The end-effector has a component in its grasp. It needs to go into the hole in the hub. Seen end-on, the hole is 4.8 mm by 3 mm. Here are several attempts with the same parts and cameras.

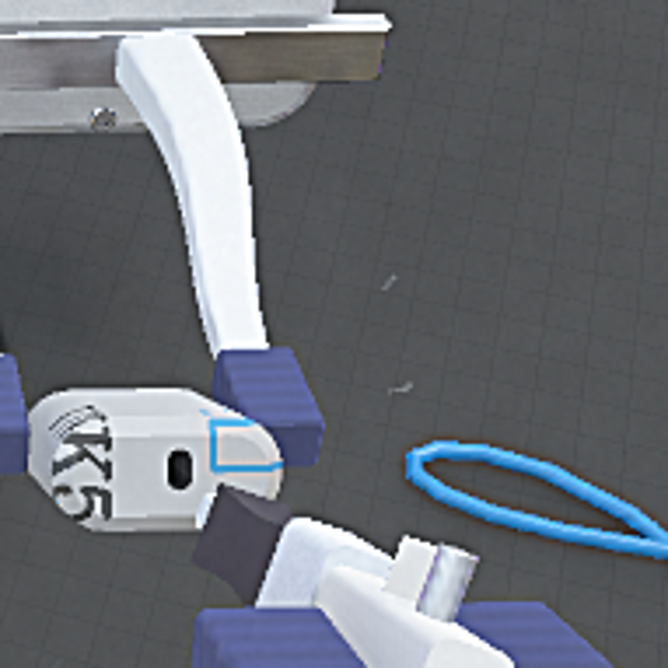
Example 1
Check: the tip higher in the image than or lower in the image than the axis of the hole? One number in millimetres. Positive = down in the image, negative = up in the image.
2.3
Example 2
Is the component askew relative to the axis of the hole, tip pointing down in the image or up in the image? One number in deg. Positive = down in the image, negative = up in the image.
0
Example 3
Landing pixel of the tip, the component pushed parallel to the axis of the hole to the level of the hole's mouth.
[179, 489]

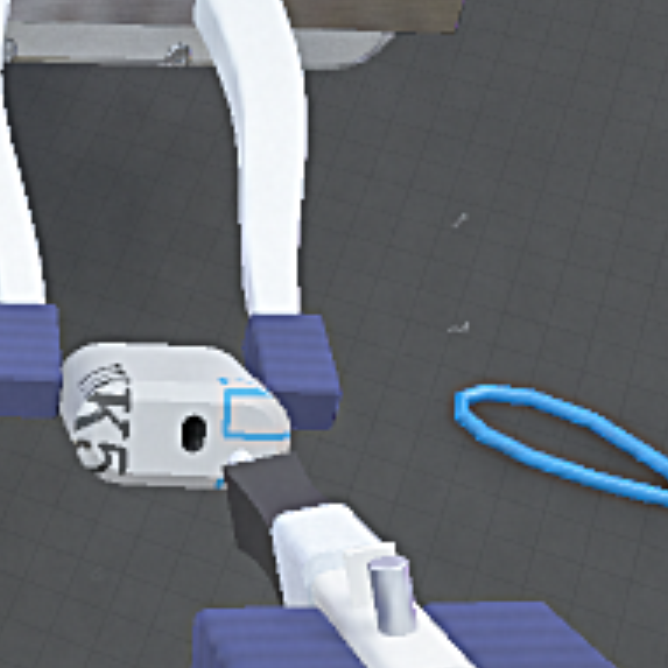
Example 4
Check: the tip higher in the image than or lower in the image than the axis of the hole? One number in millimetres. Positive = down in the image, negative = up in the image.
-3.2
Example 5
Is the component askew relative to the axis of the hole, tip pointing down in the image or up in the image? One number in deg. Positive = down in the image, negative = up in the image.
0
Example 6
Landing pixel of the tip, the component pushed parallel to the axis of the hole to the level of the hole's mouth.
[194, 408]

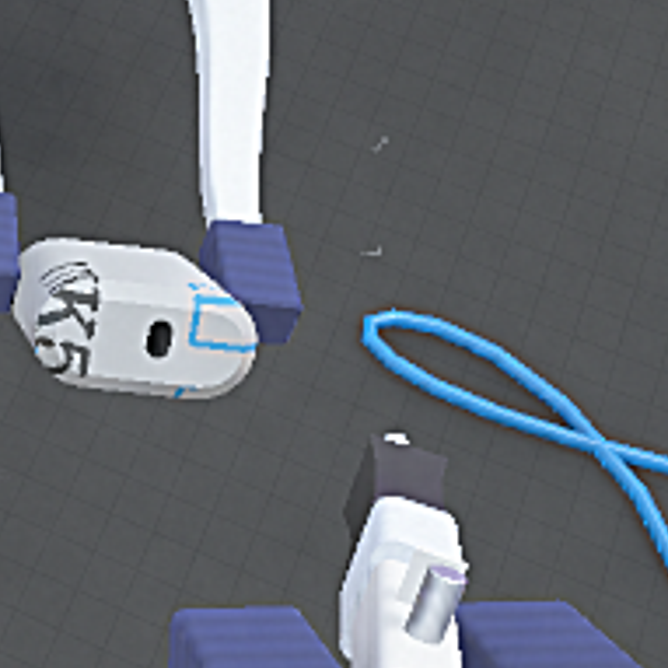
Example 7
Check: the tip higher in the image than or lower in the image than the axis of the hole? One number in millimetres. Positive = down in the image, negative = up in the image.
5.6
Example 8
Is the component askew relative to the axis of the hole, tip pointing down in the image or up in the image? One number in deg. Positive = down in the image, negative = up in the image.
0
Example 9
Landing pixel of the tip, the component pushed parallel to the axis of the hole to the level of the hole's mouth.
[314, 383]

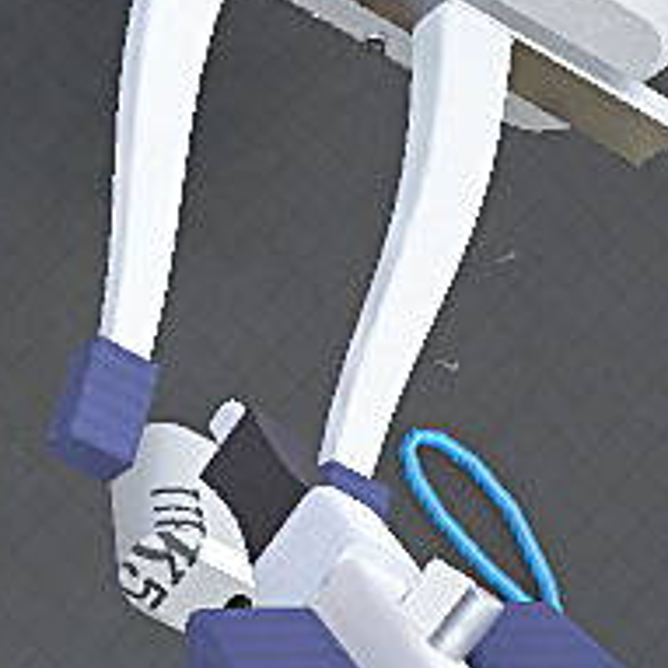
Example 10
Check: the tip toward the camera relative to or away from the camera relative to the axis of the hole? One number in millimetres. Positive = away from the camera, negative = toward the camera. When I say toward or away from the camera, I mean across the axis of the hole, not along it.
-34.6
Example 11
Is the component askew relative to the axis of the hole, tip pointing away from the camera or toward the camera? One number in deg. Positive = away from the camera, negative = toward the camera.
8
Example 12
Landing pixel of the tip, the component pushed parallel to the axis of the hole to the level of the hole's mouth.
[213, 362]

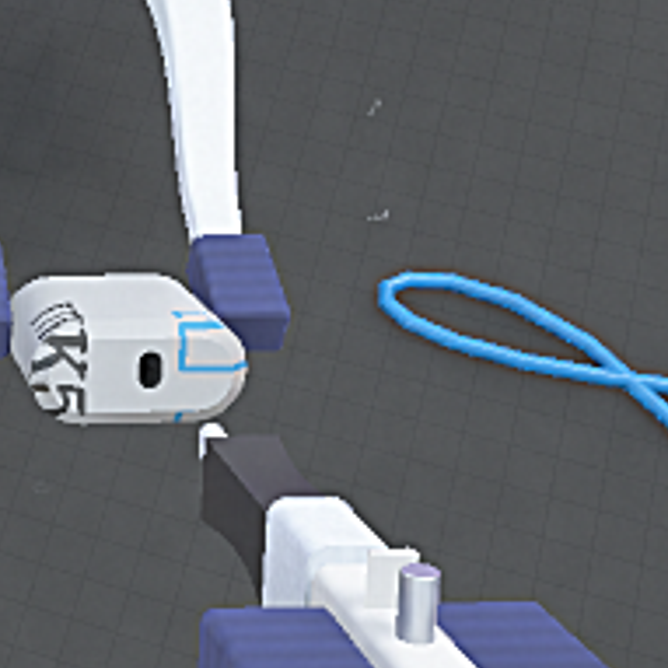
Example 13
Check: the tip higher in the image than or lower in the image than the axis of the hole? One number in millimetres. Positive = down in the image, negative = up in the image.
0.0
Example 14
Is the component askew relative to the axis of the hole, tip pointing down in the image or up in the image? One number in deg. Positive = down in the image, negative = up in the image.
0
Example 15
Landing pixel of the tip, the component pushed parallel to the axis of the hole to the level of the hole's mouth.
[150, 370]
